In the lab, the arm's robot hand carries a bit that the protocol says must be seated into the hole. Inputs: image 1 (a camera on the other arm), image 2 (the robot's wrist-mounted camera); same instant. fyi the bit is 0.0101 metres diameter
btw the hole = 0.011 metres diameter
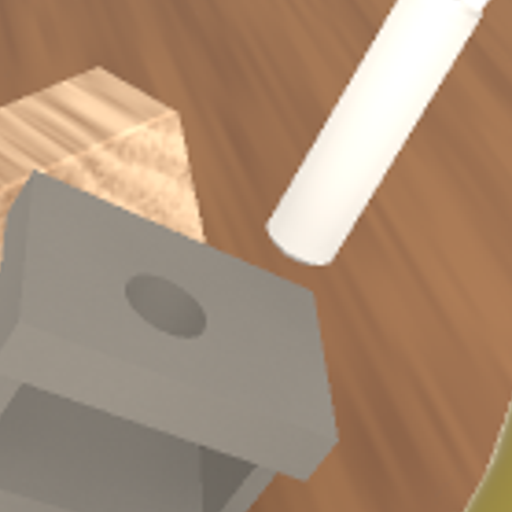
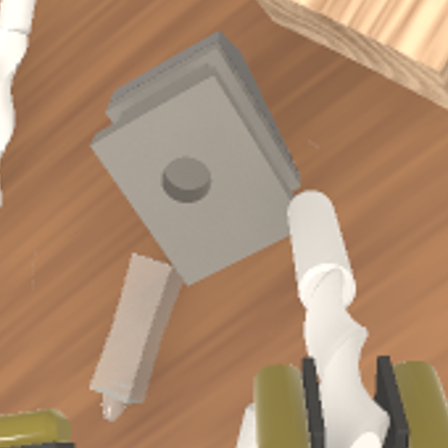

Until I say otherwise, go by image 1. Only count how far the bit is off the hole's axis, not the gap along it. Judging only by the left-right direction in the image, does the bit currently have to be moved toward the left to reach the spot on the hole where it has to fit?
Yes
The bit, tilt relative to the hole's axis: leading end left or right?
right
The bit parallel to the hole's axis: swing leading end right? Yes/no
no
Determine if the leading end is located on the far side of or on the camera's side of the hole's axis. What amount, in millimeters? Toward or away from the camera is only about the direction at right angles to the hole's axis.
far side, 26.0 mm
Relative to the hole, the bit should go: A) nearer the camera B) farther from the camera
A
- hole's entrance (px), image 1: (166, 305)
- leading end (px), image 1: (296, 247)
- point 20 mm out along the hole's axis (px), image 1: (250, 184)
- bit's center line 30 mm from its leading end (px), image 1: (402, 69)
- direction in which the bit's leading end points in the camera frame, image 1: [-0.54, 0.75, 0.38]
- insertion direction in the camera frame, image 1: [-0.60, 0.70, 0.39]
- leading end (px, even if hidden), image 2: (310, 211)
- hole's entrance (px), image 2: (186, 180)
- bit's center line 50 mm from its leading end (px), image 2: (331, 310)
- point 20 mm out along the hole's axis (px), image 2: (180, 218)
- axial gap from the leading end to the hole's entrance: 3.6 mm
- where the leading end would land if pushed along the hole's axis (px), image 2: (309, 204)
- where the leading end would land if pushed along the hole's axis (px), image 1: (283, 265)
